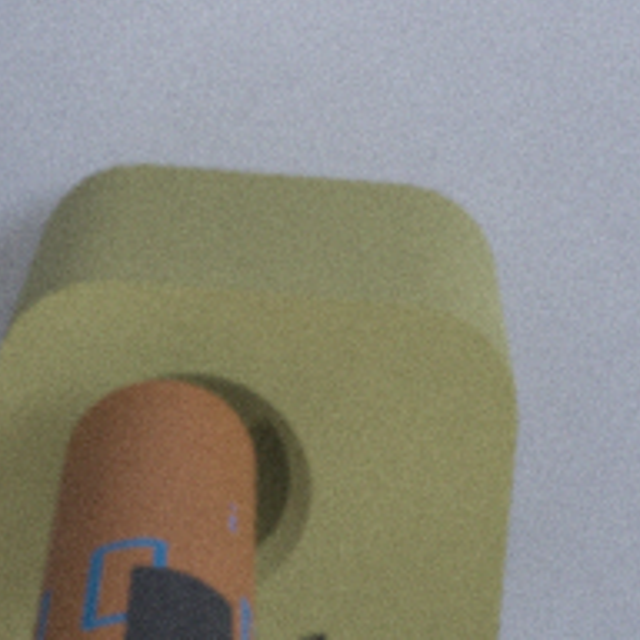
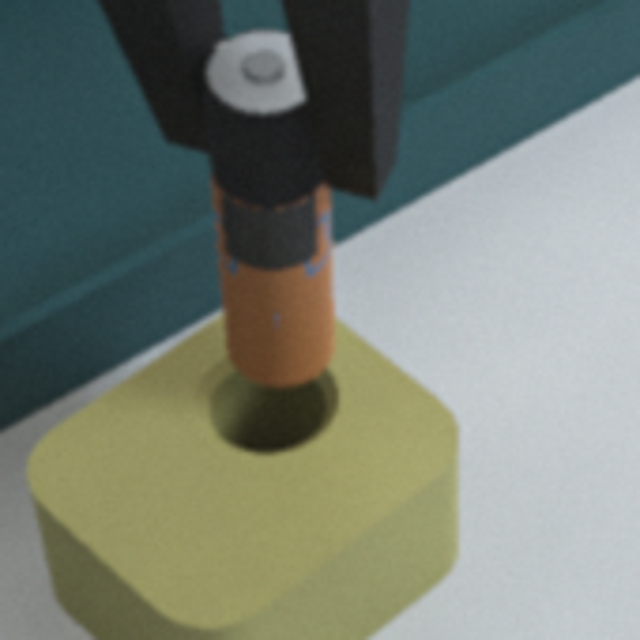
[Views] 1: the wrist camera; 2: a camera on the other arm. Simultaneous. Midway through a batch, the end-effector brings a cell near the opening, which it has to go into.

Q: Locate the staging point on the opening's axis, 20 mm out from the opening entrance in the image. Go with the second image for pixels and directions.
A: (257, 296)
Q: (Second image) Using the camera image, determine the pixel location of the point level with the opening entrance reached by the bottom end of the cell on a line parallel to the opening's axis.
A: (283, 372)
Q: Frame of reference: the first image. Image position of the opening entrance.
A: (188, 489)
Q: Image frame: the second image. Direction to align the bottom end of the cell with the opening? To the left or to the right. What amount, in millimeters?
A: left, 2 mm
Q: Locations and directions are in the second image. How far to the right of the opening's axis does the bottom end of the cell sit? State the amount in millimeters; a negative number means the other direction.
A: 2
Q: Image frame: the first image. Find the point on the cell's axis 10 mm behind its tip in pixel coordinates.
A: (152, 545)
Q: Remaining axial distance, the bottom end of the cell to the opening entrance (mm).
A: 5 mm
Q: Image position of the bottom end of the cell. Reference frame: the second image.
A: (281, 345)
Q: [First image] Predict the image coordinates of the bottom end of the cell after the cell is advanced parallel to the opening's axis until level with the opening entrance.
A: (166, 430)
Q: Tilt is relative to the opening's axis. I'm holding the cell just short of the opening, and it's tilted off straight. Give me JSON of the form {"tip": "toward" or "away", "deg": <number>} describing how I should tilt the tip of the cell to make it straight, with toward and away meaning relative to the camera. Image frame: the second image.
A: {"tip": "toward", "deg": 3}
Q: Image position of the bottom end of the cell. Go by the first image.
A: (159, 466)
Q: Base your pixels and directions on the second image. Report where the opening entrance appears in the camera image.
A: (267, 399)
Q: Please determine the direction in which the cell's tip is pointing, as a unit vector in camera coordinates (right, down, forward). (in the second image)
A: [-0.02, 0.57, 0.82]
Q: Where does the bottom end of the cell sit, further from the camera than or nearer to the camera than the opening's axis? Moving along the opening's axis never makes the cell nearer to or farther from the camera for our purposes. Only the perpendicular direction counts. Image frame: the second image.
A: further
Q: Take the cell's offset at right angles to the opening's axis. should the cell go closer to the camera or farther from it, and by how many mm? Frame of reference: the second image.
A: closer to the camera, 4 mm
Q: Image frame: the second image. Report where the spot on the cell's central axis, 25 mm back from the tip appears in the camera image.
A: (273, 218)
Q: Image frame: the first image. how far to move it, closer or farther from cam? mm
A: farther, 4 mm
